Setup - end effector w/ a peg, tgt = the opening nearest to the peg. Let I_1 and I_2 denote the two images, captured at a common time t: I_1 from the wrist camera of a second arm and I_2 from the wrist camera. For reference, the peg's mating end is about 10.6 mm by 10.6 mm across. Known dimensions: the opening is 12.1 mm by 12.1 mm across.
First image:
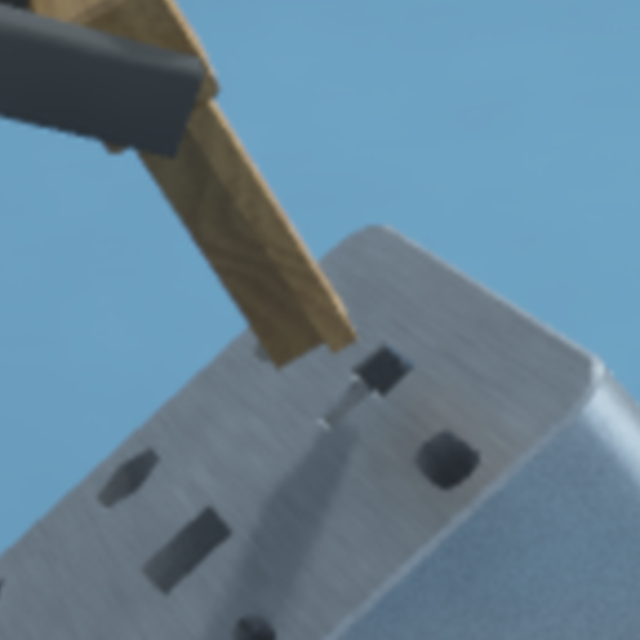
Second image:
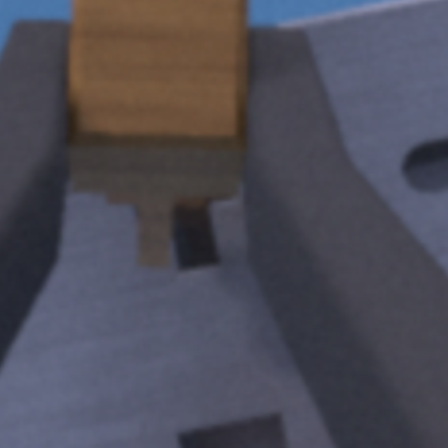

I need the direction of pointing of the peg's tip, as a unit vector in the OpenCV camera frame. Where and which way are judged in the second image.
[-0.07, 0.31, 0.95]
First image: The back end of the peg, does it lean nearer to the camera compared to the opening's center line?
Yes
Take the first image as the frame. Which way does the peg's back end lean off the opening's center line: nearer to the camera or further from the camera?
Nearer
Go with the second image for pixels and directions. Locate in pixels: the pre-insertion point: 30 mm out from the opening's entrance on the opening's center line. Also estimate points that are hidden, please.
[160, 189]
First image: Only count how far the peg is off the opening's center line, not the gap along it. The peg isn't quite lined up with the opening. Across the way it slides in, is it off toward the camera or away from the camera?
away
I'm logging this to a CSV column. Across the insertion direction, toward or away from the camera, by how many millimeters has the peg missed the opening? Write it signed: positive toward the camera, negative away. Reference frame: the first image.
-3
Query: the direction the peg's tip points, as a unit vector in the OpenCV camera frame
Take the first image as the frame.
[0.48, 0.72, 0.49]
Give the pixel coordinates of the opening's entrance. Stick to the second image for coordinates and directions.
[189, 216]
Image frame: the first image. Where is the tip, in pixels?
[312, 342]
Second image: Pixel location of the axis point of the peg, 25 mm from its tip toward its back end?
[156, 157]
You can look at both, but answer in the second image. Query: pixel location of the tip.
[154, 220]
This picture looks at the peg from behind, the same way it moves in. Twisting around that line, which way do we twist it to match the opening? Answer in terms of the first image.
Counterclockwise.
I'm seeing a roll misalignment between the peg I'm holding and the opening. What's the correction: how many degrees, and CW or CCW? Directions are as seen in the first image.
12° CCW
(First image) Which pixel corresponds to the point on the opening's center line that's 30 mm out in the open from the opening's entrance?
[205, 215]
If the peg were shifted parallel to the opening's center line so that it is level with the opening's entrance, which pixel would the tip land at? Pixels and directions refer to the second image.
[162, 225]
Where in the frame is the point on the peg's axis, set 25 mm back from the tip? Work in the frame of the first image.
[213, 187]
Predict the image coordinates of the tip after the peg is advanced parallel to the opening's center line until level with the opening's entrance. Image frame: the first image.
[350, 384]
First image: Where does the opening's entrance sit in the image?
[360, 388]
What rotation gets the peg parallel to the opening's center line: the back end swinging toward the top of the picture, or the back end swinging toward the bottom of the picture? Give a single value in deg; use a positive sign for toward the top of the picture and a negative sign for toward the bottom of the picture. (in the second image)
-9
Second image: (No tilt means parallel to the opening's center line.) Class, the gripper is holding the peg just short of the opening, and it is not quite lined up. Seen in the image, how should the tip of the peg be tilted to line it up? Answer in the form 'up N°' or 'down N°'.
up 9°
